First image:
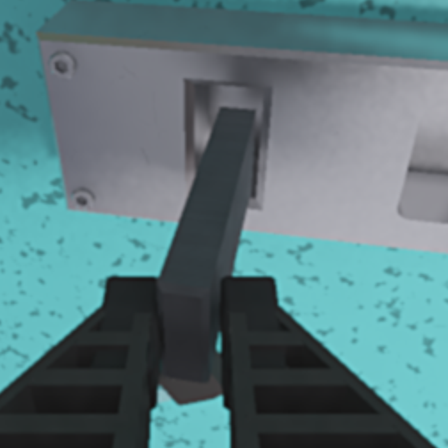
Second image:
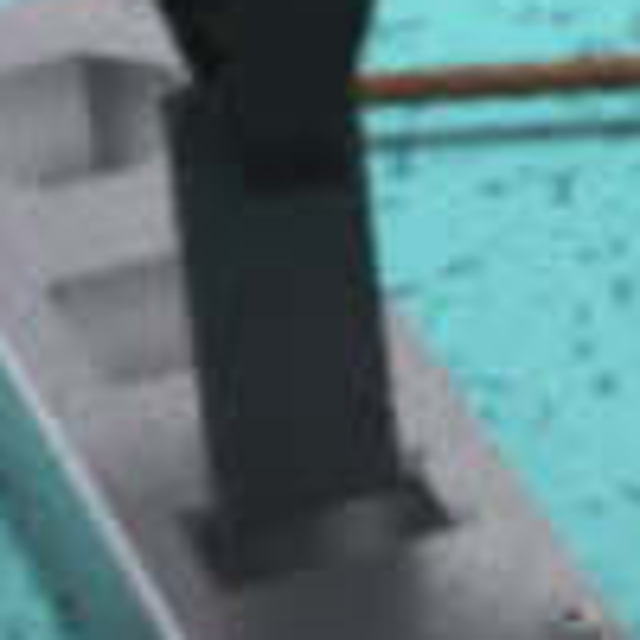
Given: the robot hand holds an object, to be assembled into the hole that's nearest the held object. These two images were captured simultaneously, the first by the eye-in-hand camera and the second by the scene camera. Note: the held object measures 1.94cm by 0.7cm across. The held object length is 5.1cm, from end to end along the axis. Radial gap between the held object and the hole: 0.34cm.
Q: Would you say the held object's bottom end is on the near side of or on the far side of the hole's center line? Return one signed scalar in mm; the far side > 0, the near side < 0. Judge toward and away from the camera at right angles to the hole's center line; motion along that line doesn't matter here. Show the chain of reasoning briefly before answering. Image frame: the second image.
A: The second image: tip at (308, 500), hole at (324, 518)
The first image: tip at (236, 149), hole at (225, 148)
Let g be the gap along the axis, d the offset away from the second image's camera, and s the offset to the right in the second image
s ≈ -1.5 mm
In the second image it looks 2.2 mm out along the axis: 0.84 g + 0.53 d = 2.2
In the first image it looks 2.2 mm across the axis (right is positive): 1.0 d - 0.04 s = 2.2
Solving: g = 1.3 mm, d = 2.1 mm
Answer: 2.1
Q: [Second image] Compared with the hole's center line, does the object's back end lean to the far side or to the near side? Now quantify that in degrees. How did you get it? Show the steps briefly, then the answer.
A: Tip at (308, 500)
30 mm back along its center line: (279, 260)
If it were straight, that would be at (278, 259)
The difference has a component of 1.4 px to the near side
At about 4.77 px/mm, that's 1.4 / 4.77 = 0.3 mm
Its back end leans asin(0.3 / 30) = 1° that way, so its tip points to the far side
Answer: 1° to the near side
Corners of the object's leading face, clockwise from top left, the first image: (225, 108), (251, 111), (247, 186), (223, 183)
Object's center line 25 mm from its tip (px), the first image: (215, 223)
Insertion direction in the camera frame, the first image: [0.18, -0.61, 0.77]
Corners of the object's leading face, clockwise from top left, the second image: (222, 509), (378, 467), (394, 491), (237, 533)
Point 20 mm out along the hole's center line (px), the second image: (304, 359)
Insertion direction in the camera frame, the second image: [0.07, 0.90, 0.43]
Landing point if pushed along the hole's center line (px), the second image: (309, 510)
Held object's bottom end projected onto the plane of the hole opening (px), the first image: (237, 146)
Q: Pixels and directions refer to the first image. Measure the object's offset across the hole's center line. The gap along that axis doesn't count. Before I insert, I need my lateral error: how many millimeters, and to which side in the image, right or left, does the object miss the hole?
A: 2.2 mm, right
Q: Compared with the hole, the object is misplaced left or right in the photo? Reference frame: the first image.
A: Right
